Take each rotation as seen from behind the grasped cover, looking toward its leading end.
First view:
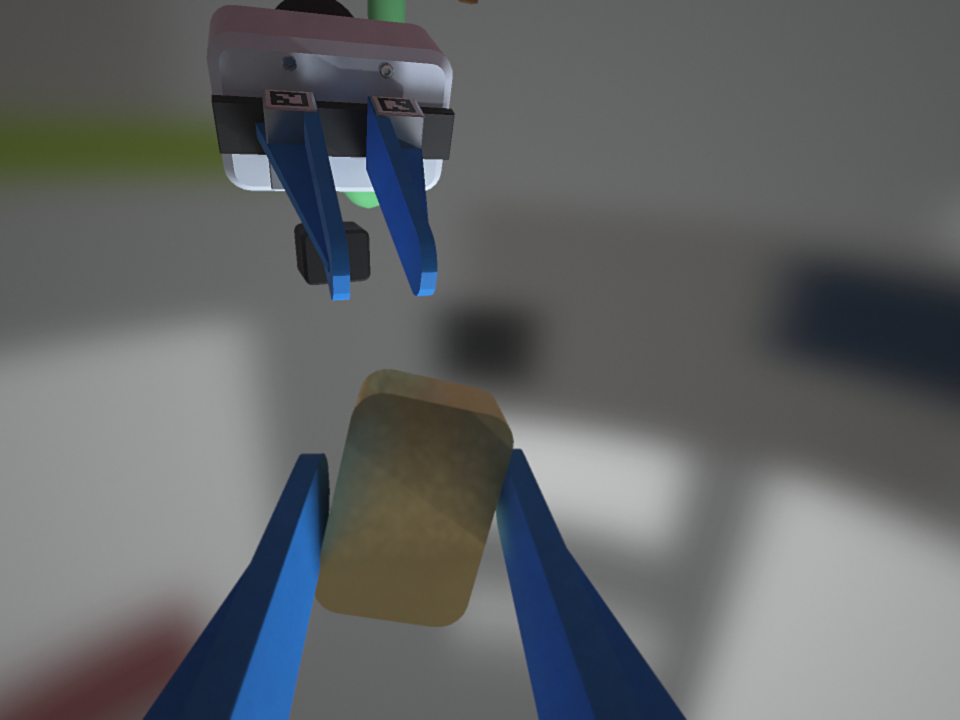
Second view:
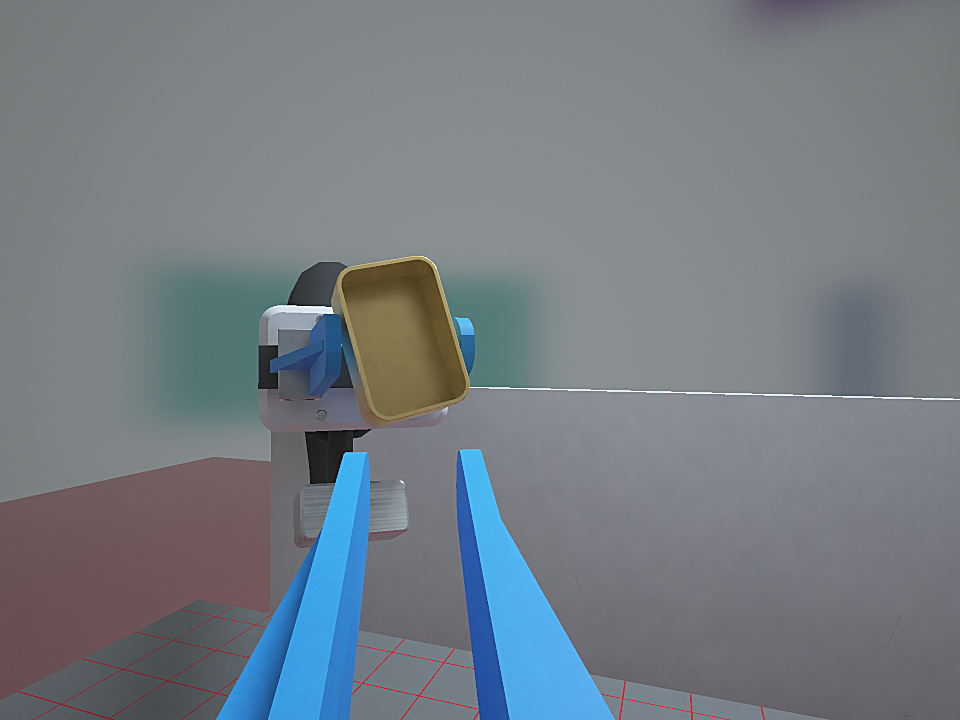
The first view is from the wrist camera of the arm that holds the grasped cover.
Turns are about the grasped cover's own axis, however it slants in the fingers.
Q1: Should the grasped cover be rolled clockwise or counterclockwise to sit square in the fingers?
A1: Counterclockwise
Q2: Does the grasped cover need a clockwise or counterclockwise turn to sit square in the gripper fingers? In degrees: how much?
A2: 13 degrees counterclockwise
